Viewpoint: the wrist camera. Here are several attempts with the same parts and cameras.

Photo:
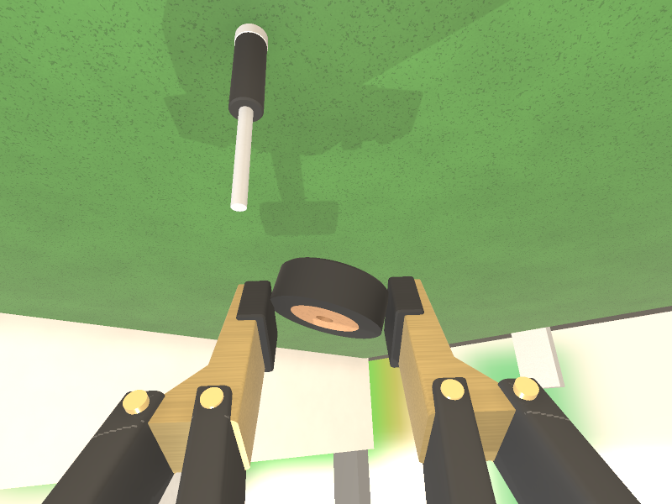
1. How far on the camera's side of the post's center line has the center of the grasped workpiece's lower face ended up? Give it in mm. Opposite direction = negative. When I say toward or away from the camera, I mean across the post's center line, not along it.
-6.8
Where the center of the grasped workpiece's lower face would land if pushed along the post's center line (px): (332, 221)
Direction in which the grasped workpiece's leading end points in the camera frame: [0.25, -0.87, 0.41]

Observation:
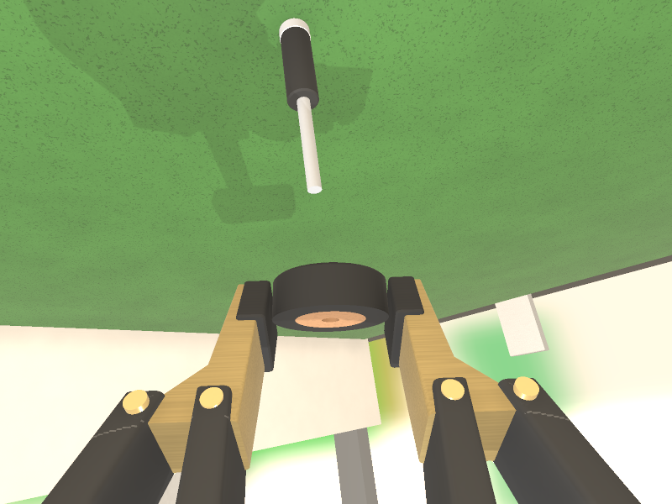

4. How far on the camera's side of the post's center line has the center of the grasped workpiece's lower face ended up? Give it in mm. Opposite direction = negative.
-1.3

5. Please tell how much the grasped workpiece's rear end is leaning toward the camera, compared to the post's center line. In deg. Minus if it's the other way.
+1
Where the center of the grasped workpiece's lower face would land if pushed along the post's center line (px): (317, 191)
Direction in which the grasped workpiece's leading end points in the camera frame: [-0.03, -0.92, 0.39]

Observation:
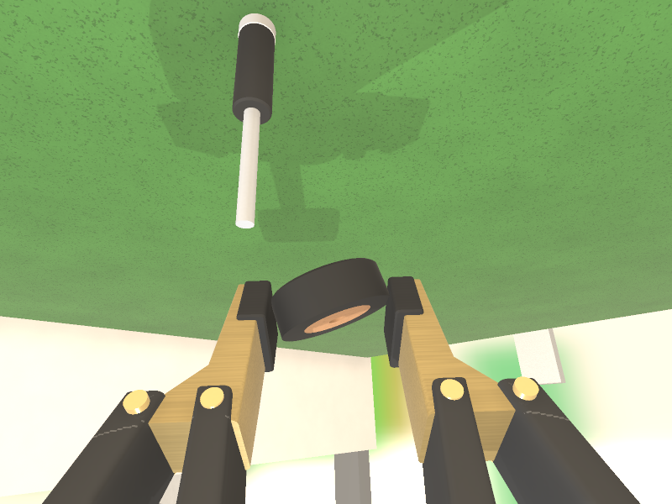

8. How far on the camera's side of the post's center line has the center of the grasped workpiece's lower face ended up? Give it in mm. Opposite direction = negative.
-17.7
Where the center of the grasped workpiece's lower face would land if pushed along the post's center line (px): (323, 252)
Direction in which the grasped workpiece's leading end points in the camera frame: [-0.35, -0.88, 0.33]

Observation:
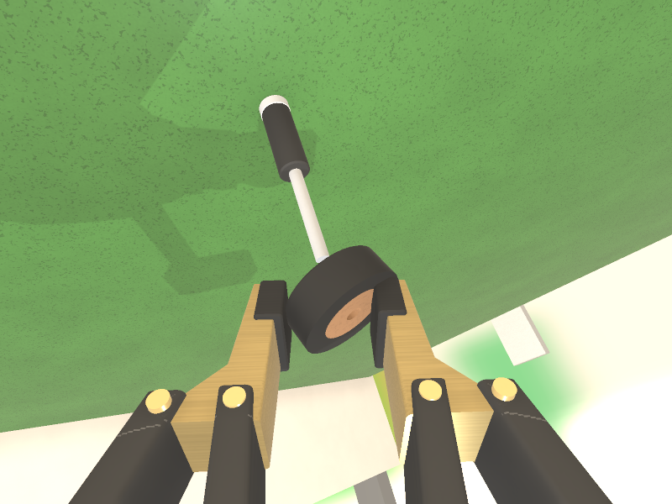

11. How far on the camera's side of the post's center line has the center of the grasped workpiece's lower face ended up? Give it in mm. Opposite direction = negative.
+4.5

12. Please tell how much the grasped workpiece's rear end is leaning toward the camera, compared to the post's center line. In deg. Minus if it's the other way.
+4
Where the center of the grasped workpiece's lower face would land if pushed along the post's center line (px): (319, 254)
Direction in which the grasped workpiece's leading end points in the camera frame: [-0.60, -0.65, 0.46]

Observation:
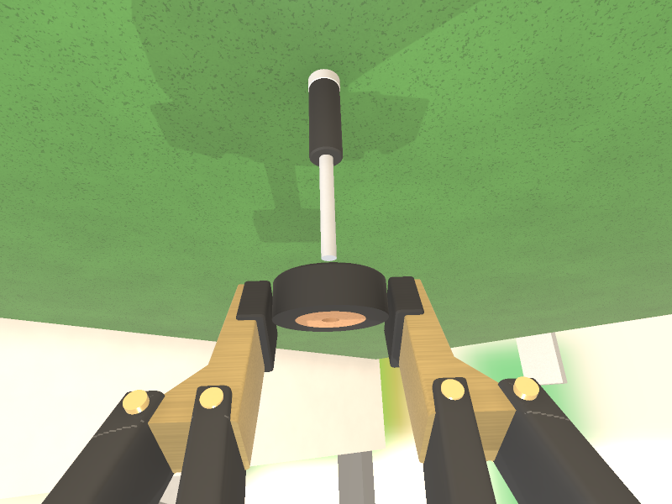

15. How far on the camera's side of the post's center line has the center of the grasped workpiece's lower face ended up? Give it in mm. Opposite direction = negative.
0.0

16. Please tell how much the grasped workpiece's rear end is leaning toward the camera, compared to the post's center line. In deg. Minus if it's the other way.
0
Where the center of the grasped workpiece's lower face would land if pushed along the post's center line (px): (328, 258)
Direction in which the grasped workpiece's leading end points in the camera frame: [-0.03, -0.92, 0.39]

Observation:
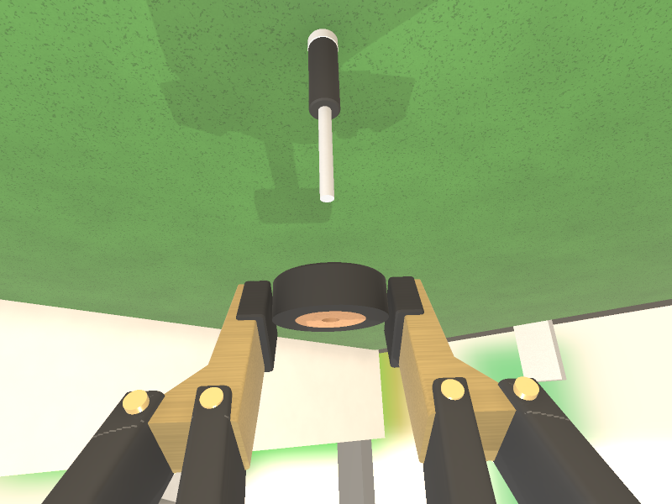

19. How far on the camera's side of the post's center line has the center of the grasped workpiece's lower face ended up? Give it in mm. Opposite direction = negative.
+0.1

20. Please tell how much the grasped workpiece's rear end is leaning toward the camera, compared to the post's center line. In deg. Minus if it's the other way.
0
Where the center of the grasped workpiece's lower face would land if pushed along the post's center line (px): (327, 198)
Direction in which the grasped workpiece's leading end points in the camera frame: [-0.03, -0.92, 0.39]

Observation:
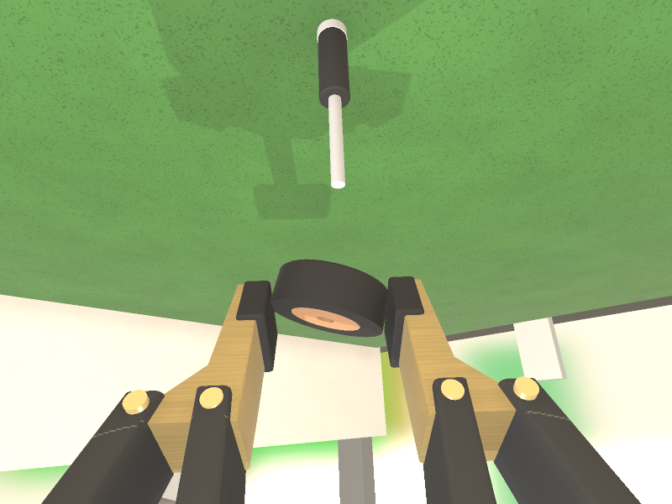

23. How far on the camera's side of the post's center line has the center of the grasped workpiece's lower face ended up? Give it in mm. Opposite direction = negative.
-0.2

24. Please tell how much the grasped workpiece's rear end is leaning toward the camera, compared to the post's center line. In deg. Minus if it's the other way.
+1
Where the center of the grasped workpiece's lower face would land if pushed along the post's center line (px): (331, 185)
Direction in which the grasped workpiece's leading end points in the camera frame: [0.23, -0.89, 0.38]

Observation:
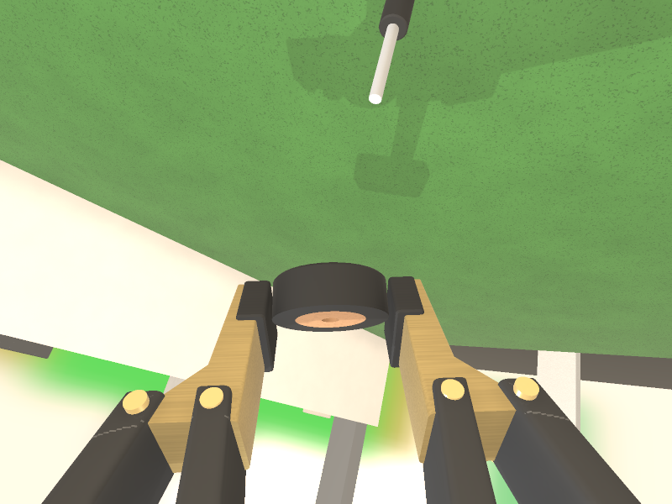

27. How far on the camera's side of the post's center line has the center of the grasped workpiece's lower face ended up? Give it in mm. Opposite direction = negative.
-1.9

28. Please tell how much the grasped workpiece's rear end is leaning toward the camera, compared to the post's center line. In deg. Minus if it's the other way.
+2
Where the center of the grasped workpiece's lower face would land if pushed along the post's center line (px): (374, 103)
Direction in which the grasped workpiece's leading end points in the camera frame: [-0.03, -0.92, 0.39]
